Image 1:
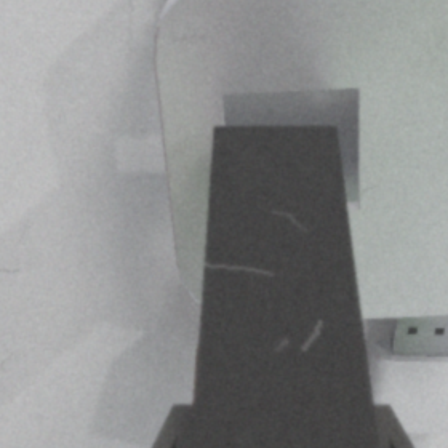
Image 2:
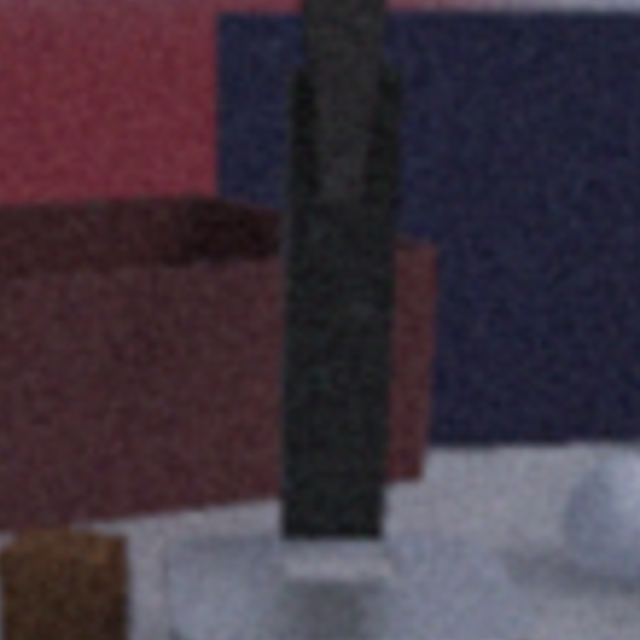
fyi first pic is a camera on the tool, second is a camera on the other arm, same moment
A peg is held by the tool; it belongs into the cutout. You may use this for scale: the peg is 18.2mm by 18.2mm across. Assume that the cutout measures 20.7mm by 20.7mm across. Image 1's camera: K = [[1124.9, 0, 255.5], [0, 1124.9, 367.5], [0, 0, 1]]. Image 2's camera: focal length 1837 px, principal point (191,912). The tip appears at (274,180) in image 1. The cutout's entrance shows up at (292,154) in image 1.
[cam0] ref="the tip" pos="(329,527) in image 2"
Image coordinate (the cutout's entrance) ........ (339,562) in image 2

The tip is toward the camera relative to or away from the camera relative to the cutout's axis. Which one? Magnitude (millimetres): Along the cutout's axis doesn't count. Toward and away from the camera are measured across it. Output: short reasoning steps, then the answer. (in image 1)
Image 1: tip at (274,180), cutout at (292,154)
Image 2: tip at (329,527), cutout at (339,562)
Let g be the gap along the axis, d the offset away from image 1's camera, and s the offset to the right in image 1
s ≈ -3.0 mm
In image 1 it looks 3.8 mm out along the axis: 0.45 g + 0.89 d + 0.02 s = 3.8
In image 2 it looks 6.1 mm out along the axis: 0.96 g - 0.04 d - 0.28 s = 6.1
Solving: g = 5.5 mm, d = 1.5 mm
So: 1.5 mm away
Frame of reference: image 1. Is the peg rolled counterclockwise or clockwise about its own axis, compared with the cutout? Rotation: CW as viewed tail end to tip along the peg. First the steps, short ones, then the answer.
Across its tip, its midline runs from (214,180) to (334,180)
Matched to the cutout, that would run from (214,183) to (334,178)
So it's rolled about 3° clockwise
So: Clockwise
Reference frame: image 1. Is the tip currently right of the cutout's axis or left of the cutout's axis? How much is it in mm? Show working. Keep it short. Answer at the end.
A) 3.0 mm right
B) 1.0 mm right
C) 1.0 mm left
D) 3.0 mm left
Tip at (274,180), cutout at (292,154)
Gap along the axis ≈ 5.5 mm
Pushed straight in, it lands at (274,164)
Its miss has a component of 19.1 px left
Scale that way ≈ 6.44 px/mm
Offset = 19.1 / 6.44 = 3.0 mm
So: D
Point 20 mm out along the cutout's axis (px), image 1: (296,218)
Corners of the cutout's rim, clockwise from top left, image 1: (221,94), (360,87), (359,209), (230,215)
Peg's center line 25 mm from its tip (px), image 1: (277,269)
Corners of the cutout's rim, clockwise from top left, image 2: (277,547), (388,544), (404,578), (287,580)
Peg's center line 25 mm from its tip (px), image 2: (334,387)
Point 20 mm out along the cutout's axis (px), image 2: (342,451)
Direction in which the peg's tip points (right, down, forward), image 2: [0.01, 0.89, 0.46]
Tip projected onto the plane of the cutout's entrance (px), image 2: (329,557)
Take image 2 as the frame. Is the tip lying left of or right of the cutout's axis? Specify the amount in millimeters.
1.9 mm left
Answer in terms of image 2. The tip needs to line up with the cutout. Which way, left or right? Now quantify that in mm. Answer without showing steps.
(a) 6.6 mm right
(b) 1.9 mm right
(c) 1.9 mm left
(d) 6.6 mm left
b
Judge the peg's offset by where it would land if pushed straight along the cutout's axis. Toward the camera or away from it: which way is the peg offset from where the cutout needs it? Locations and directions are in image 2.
Away
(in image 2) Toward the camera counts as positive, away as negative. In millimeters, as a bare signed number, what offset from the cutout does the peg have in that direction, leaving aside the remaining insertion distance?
-2.7
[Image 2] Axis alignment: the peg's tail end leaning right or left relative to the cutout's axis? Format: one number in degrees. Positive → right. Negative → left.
0
